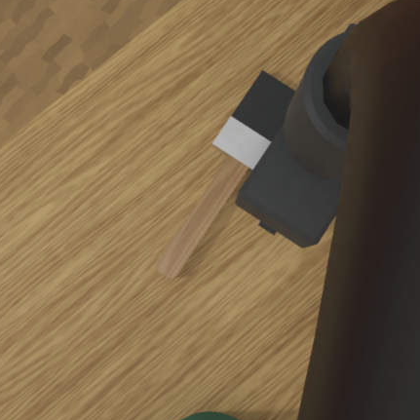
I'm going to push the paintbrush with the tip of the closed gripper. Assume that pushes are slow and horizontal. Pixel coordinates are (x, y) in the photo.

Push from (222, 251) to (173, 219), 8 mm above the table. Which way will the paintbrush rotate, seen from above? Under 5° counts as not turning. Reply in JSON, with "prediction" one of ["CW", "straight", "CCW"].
{"prediction": "CW"}
